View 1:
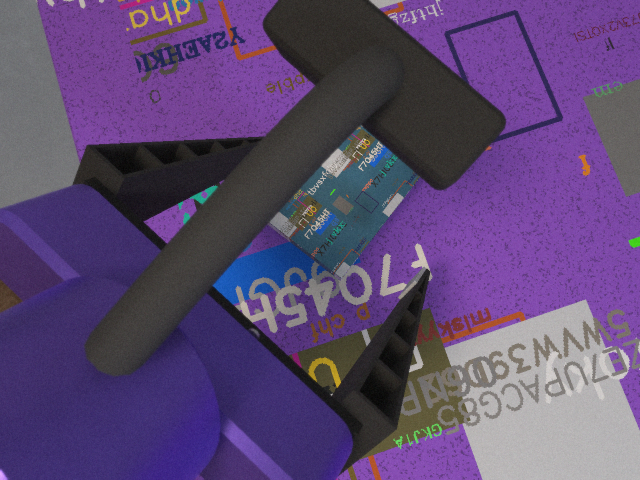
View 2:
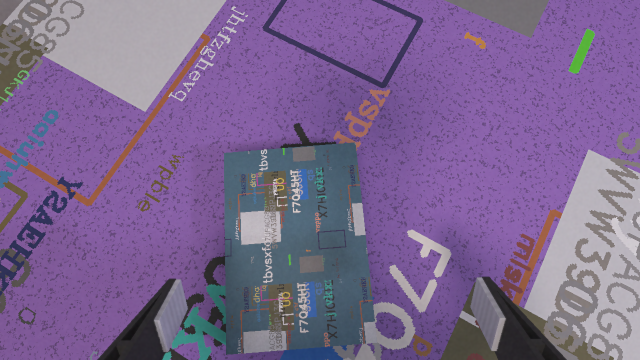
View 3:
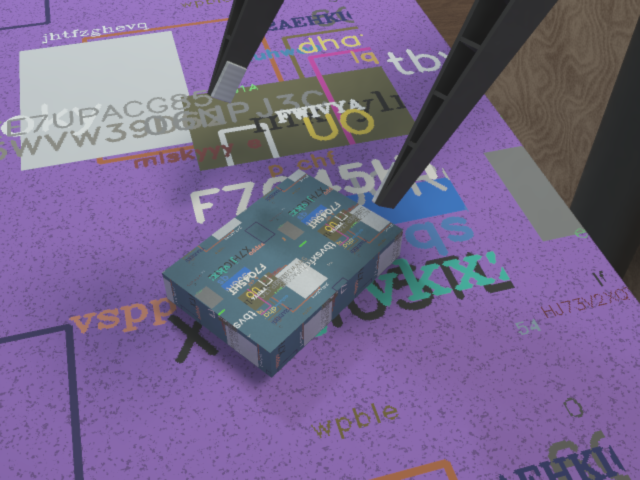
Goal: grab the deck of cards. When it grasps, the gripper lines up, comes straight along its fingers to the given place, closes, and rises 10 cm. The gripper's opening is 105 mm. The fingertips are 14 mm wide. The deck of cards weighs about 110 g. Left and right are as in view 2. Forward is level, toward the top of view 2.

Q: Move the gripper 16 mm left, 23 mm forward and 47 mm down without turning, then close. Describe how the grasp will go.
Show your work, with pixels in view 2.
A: Open fingertips: (193, 240) and (399, 238)
Their height above the table: 15 mm
Way in: clear.
The fingers overlap it by 12 mm from their tips.
Width at the pads: 70 mm
Once gripped, the pads press on it about 5° from head-on.
Weight: about 110 g
Center of mass: (296, 242)
The pads can hold that.
Answer: It's held firmly, and lifts cleanly.
